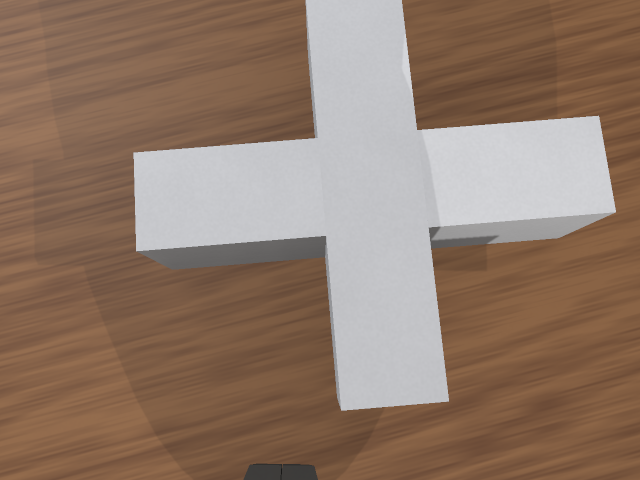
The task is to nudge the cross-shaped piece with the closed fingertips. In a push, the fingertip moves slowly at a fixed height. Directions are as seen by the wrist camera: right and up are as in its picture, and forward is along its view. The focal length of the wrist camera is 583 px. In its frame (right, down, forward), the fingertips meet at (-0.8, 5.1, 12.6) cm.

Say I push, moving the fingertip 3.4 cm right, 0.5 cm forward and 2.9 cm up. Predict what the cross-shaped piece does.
It slides, and turns counterclockwise by about 20° (seen from above).

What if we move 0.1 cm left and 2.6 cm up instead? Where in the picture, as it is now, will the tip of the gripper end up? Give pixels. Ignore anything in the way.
(279, 353)

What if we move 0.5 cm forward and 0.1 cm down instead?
(284, 471)
